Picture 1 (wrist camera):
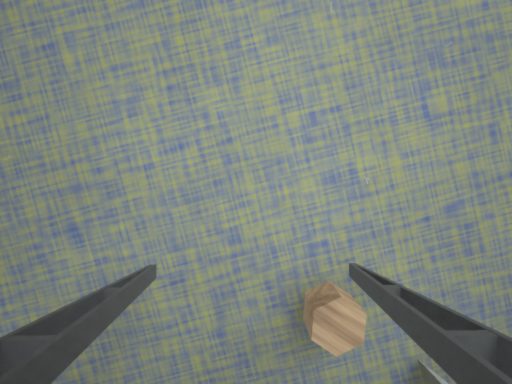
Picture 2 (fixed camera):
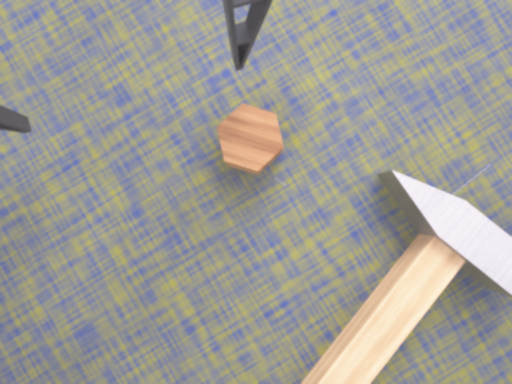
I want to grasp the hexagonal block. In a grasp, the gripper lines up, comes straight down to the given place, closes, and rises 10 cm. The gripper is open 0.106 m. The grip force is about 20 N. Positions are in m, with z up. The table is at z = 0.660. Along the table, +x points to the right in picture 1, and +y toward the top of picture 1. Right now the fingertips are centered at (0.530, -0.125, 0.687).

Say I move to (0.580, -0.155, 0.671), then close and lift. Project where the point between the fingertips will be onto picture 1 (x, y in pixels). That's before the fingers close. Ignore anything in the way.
(333, 305)

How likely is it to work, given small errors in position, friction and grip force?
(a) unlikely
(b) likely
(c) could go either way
b
